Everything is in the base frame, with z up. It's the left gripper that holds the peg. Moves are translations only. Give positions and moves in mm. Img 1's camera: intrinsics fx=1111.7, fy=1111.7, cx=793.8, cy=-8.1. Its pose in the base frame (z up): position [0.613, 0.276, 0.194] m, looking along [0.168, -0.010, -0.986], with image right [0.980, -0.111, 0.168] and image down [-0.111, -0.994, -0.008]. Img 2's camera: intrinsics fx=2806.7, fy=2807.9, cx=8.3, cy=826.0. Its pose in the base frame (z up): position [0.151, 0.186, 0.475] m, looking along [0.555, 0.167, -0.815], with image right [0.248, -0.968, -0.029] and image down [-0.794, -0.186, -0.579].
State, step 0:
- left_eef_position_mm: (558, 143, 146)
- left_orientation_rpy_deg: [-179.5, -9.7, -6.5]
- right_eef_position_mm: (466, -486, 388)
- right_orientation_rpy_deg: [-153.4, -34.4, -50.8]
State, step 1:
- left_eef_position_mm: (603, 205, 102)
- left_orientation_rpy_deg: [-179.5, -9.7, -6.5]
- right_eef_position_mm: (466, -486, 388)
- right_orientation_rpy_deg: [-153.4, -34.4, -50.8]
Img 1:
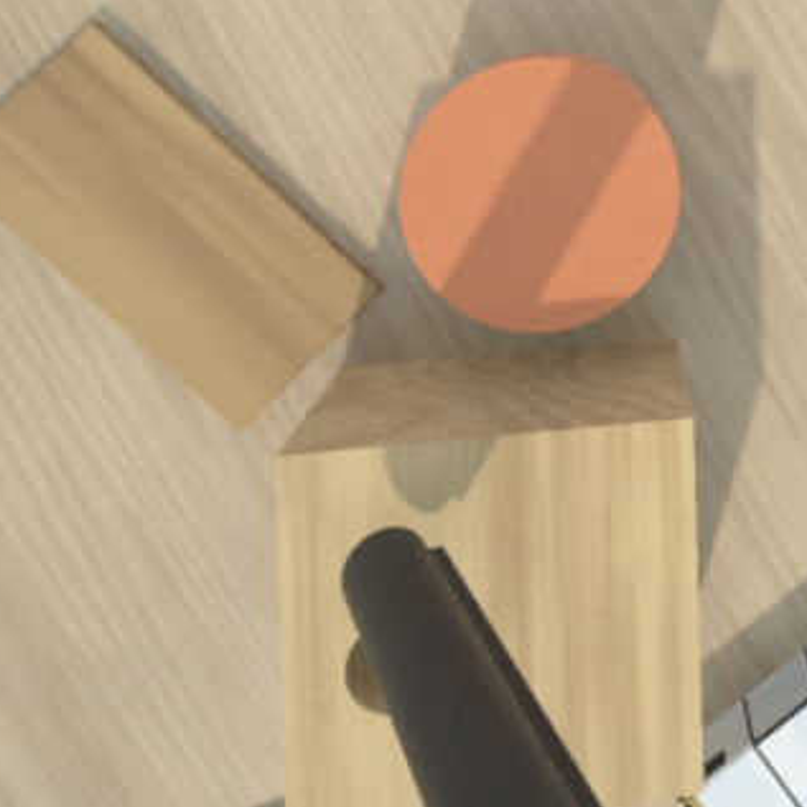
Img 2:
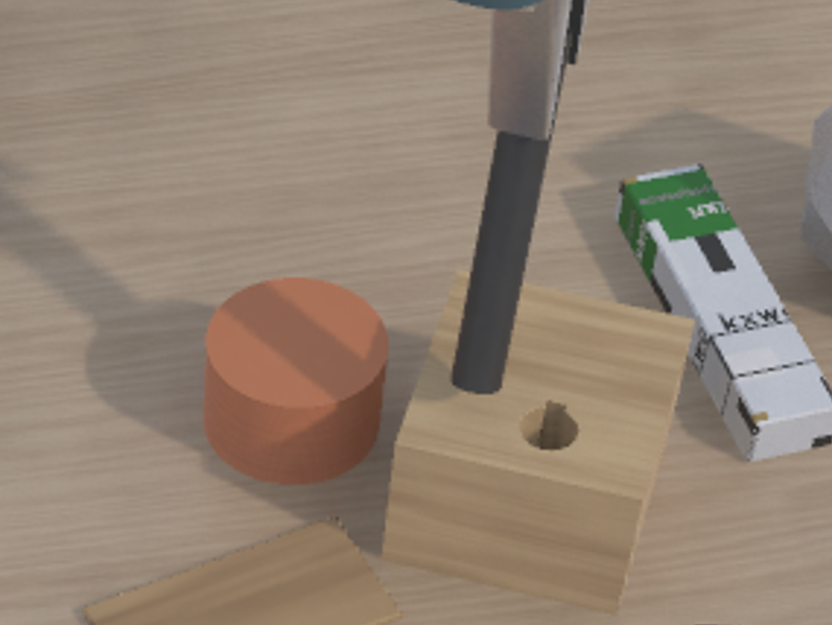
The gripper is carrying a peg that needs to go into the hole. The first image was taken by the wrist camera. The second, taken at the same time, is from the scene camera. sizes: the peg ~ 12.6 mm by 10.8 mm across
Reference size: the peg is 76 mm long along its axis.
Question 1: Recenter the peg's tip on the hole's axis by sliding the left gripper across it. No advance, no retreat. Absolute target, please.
(601, 188, 102)
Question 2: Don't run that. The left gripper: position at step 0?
(558, 143, 146)
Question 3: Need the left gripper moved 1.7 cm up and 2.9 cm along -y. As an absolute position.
(603, 176, 119)
